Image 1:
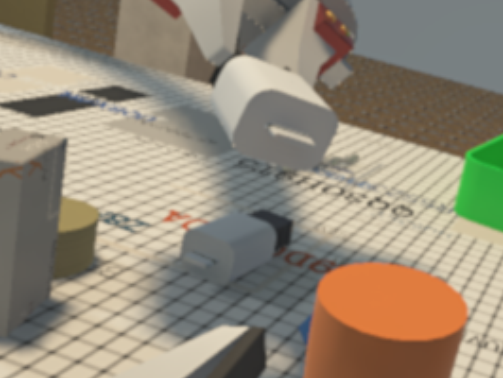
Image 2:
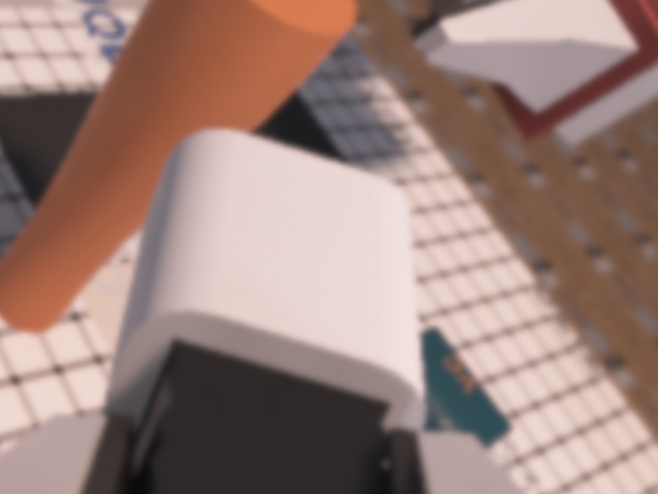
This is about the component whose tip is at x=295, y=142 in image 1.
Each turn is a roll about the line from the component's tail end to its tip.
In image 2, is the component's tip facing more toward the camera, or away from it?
Away

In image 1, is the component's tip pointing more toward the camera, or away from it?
Toward

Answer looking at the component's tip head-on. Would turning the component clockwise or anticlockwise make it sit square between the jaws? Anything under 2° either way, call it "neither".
Clockwise

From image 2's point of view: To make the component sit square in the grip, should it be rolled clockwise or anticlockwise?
Anticlockwise
